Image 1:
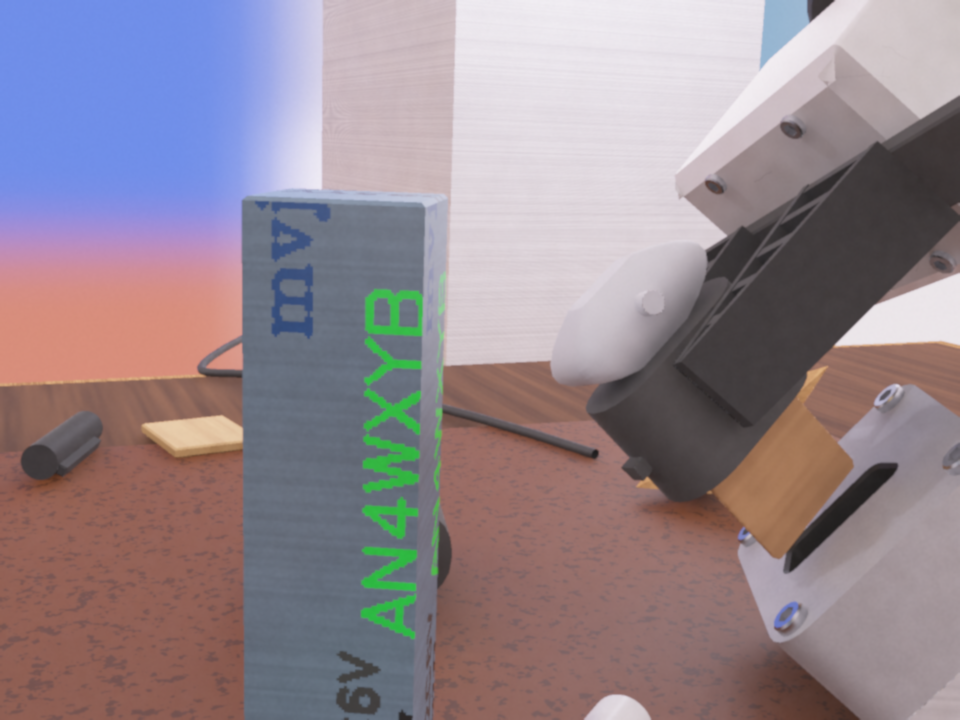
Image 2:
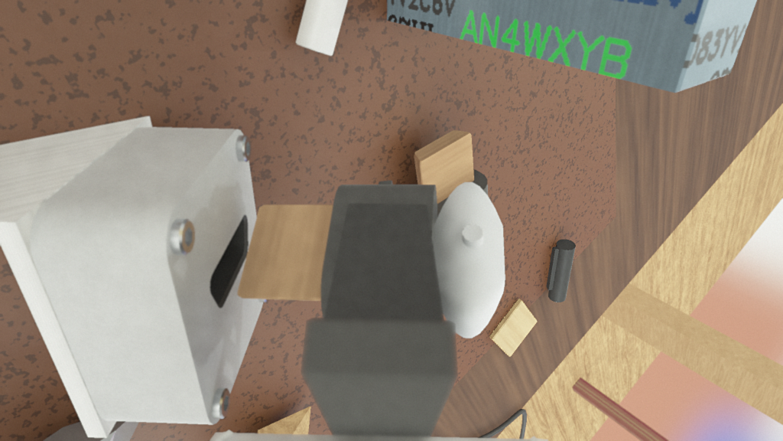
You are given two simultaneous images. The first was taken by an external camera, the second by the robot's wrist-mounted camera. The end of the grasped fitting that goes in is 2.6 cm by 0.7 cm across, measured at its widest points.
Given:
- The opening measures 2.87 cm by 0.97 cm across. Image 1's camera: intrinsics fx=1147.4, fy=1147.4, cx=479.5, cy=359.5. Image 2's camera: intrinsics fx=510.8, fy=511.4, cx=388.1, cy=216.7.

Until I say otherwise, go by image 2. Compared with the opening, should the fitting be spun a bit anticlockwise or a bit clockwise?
clockwise
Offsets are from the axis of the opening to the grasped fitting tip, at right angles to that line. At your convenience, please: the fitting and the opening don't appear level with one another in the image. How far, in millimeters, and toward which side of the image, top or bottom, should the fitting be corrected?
Toward the bottom, 1.9 mm
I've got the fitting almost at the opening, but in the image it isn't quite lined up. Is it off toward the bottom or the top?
top
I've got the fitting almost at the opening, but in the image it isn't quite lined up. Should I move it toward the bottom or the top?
bottom
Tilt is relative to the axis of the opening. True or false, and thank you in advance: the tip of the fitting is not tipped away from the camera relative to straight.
False
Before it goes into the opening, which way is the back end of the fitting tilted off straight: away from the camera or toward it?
The back end is tilted 7° toward the camera.
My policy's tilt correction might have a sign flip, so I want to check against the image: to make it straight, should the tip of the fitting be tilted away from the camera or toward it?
The tip should be tilted toward the camera.
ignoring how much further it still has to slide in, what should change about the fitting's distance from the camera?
make it closer
